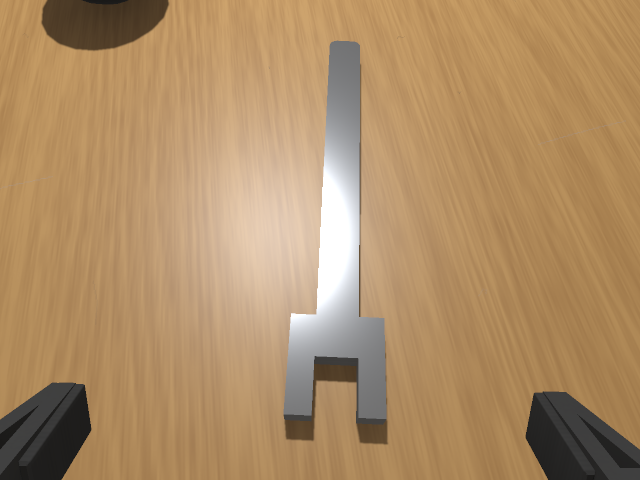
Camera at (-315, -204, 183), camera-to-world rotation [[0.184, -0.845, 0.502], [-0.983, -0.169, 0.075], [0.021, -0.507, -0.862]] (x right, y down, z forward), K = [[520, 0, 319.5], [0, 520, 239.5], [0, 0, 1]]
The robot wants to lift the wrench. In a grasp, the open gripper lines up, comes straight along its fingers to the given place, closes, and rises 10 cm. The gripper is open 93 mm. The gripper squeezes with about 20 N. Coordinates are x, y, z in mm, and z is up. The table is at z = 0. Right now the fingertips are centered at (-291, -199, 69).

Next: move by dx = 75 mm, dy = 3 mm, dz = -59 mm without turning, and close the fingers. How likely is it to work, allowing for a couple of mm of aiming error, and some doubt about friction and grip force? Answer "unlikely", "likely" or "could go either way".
likely

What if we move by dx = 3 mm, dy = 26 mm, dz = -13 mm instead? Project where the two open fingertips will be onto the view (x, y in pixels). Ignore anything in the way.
(11, 384) and (399, 391)
